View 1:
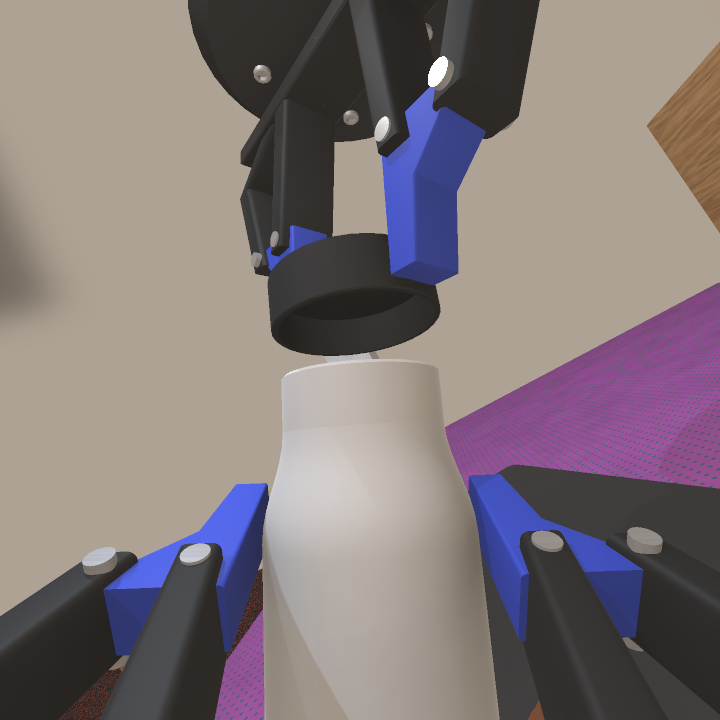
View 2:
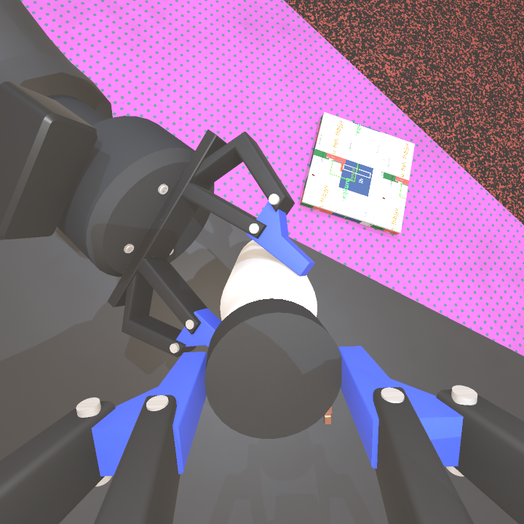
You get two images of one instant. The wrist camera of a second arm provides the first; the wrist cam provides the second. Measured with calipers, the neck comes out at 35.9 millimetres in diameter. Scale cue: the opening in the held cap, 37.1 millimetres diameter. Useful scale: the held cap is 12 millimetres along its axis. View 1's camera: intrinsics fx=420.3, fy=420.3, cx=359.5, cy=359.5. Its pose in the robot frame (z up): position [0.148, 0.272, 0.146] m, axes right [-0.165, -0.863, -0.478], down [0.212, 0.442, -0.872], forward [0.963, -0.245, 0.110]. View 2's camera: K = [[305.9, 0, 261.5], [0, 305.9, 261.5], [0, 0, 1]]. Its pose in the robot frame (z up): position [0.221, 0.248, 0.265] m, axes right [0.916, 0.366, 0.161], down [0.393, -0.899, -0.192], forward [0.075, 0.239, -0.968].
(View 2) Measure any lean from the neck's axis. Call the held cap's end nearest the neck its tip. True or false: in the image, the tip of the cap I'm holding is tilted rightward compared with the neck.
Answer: False
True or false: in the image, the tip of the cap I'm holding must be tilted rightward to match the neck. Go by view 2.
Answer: True
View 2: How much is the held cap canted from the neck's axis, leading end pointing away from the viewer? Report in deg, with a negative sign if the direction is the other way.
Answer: 0
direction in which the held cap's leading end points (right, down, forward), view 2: [-0.12, -0.21, 0.97]
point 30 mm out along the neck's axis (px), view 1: x=352, y=254
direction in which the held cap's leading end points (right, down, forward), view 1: [0.14, 0.94, -0.30]
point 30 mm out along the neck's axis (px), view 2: x=271, y=393
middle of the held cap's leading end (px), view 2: x=269, y=356
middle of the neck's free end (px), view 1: x=360, y=374
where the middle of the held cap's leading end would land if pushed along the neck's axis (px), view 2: x=269, y=340
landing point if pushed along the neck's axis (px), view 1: x=359, y=374
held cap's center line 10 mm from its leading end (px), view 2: x=274, y=374
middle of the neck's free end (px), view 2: x=269, y=341
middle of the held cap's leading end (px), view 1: x=356, y=327
